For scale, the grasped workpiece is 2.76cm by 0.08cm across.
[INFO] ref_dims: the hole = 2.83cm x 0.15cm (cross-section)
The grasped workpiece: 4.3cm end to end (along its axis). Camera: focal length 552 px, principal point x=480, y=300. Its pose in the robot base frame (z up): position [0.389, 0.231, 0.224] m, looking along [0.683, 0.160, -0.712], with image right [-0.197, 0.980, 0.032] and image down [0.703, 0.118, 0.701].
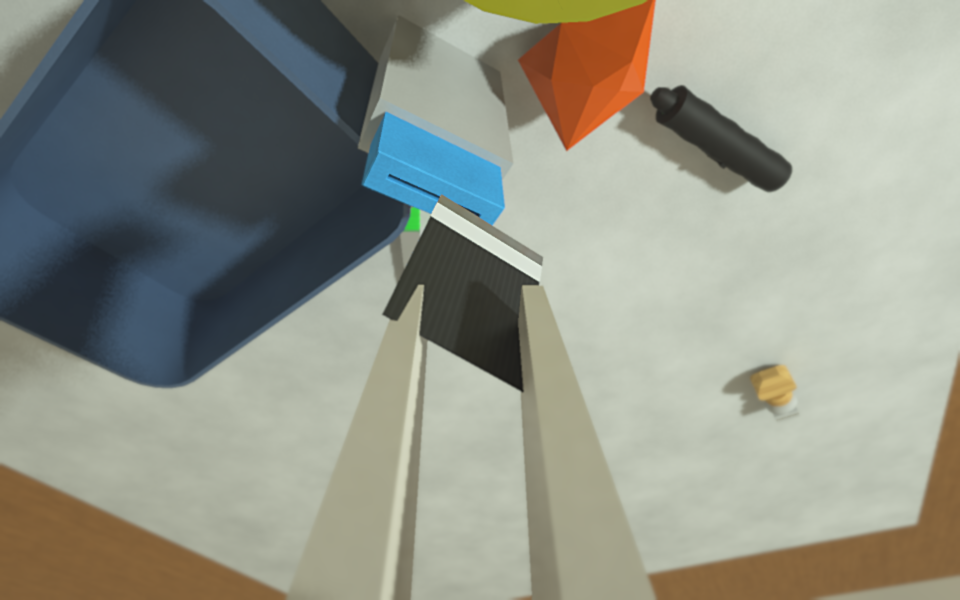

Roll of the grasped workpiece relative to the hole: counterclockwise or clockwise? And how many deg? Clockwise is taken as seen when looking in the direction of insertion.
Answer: 1° clockwise
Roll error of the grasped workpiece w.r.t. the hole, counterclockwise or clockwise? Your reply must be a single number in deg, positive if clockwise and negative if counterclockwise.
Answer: 1
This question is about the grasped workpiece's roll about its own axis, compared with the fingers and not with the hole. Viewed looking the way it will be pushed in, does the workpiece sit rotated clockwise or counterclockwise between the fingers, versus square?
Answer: clockwise
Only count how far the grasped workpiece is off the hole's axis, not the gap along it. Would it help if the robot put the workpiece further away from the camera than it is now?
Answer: Yes
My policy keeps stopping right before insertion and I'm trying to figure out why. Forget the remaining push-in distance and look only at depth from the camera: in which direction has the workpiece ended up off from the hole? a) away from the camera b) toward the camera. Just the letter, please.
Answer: b
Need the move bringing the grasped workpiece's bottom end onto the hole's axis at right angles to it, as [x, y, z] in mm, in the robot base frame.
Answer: [13.9, -12.0, 0.0]
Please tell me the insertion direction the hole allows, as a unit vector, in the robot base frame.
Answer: [0.00, 0.00, -1.00]
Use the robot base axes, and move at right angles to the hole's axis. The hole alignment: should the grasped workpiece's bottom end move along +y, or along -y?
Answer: -y
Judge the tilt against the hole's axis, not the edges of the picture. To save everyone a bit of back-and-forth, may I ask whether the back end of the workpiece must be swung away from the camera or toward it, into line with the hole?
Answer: Away
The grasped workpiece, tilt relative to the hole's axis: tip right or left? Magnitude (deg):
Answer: 11° right
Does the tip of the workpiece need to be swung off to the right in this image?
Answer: No.
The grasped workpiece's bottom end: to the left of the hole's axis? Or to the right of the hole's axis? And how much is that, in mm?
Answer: 14 mm right
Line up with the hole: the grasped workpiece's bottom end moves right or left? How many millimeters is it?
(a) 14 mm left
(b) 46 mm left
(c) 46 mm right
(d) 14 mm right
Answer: a
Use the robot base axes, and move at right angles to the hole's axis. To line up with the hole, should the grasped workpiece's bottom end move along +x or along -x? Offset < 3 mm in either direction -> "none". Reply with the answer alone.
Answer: +x
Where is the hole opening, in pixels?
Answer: x=435, y=197
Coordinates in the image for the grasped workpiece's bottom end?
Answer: x=492, y=227
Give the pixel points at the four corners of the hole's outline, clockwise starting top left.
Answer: x=388, y=174, x=480, y=214, x=477, y=218, x=386, y=178
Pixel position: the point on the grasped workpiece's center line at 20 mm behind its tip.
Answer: x=477, y=276
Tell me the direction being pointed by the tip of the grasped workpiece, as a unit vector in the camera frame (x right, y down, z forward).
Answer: [0.16, -0.60, 0.78]
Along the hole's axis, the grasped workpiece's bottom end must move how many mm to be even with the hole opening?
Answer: 29 mm
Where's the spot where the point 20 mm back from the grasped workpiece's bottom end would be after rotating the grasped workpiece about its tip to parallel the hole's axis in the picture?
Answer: x=497, y=287
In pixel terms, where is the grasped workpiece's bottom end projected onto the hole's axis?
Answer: x=431, y=266
